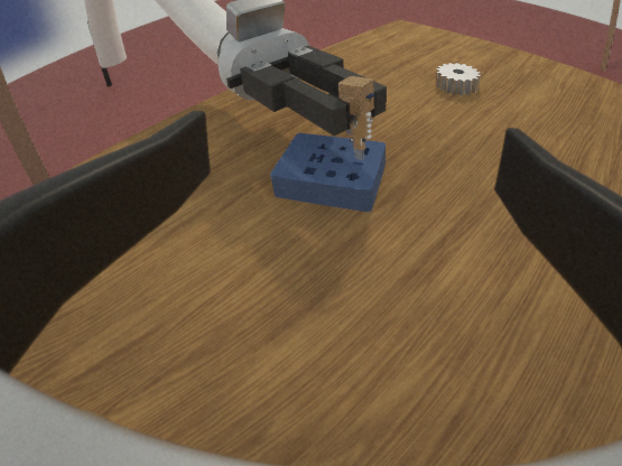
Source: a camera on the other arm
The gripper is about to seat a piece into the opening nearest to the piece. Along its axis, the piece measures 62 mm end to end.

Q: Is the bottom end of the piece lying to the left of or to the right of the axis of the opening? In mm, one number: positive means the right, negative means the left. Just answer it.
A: 0.9
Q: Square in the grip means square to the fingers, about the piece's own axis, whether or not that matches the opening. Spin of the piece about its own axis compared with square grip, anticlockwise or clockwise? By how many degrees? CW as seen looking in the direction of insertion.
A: Can't tell exactly from this view: probably between 14° clockwise and 28° anticlockwise. I'd look again from closer, or from another side.
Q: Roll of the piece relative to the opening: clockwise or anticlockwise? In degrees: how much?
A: Hard to tell from this view: somewhere between 46° clockwise and 4° clockwise. A closer look or another angle would help.
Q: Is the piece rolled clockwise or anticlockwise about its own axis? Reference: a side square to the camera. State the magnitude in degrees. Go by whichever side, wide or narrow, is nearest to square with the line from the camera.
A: Unclear from this view: probably between 39° clockwise and 4° anticlockwise. A closer look or another angle would help.
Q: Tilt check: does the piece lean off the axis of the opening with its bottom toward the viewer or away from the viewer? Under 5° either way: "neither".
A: toward
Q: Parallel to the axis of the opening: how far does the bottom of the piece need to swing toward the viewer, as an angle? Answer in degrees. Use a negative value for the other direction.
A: -6
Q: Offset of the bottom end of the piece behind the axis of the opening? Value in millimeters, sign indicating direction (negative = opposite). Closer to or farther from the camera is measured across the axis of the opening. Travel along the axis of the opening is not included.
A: 1.6
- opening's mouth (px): x=358, y=163
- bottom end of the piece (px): x=359, y=159
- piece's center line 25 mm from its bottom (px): x=358, y=129
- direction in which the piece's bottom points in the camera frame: [0.08, 0.88, 0.48]
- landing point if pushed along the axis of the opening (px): x=359, y=162
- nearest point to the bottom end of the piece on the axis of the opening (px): x=358, y=160
